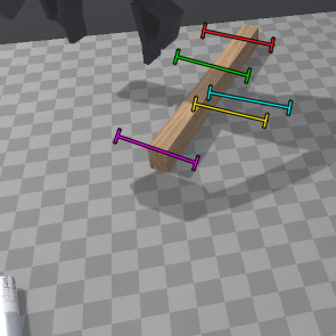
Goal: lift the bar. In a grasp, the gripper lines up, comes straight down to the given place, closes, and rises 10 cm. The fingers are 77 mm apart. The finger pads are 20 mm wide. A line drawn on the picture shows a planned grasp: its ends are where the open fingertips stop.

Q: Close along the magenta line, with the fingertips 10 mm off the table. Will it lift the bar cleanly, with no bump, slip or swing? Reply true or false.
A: true
